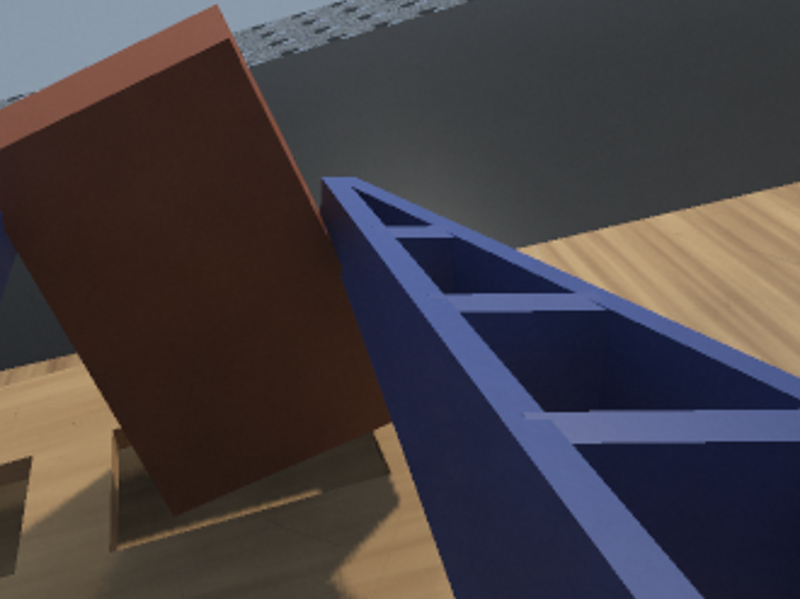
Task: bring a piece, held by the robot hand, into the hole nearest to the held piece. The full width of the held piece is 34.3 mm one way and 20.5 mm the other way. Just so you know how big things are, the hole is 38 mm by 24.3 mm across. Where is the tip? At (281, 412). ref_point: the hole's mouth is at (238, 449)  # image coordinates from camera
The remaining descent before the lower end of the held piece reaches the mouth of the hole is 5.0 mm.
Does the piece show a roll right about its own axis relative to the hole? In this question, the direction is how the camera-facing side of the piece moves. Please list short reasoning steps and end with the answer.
Across its tip, its midline runs from (172, 460) to (392, 363)
Matched to the hole, that would run from (172, 464) to (391, 360)
So it's rolled about 3° left
Answer: No
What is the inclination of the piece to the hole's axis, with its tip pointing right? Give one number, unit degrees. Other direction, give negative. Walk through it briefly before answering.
Tip at (281, 412)
50 mm back along its center line: (119, 110)
If it were straight, that would be at (189, 82)
The difference has a component of 75.9 px left
At about 7.75 px/mm, that's 75.9 / 7.75 = 9.8 mm
Its top leans asin(9.8 / 50) = 11° that way, so its tip points right
Answer: +11
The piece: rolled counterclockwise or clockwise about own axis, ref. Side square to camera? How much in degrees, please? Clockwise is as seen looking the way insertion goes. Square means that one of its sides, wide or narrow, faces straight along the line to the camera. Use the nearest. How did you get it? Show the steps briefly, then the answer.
Across its tip, its midline runs from (172, 460) to (392, 363)
Square to the camera, that would run from (175, 476) to (384, 350)
So it's rolled about 11° clockwise
Answer: 11 degrees clockwise
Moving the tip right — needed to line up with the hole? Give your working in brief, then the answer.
Tip at (281, 412), hole at (238, 449)
Gap along the axis ≈ 5.0 mm
Pushed straight in, it lands at (289, 442)
Its miss has a component of 51.4 px right
Scale that way ≈ 6.99 px/mm
Offset = 51.4 / 6.99 = 7.4 mm
Answer: No
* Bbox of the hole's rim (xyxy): [109, 364, 391, 552]
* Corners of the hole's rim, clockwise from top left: (112, 429), (343, 364), (391, 473), (109, 552)
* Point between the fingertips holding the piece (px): (173, 199)
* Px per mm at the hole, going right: 7.0
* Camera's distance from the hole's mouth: 13.5 cm
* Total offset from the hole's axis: 7.5 mm
